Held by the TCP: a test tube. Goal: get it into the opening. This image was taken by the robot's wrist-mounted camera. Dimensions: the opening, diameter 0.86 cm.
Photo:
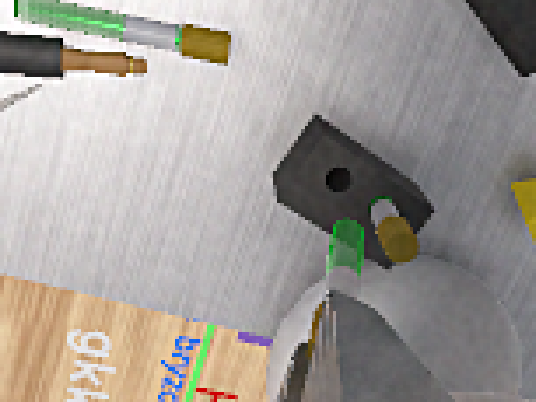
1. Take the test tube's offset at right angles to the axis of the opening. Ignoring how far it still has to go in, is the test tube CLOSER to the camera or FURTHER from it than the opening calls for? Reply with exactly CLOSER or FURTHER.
CLOSER

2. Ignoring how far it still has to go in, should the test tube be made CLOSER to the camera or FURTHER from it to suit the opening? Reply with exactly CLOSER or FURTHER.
FURTHER

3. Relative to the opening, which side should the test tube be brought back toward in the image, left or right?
Right

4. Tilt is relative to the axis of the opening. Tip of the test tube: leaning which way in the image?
Right
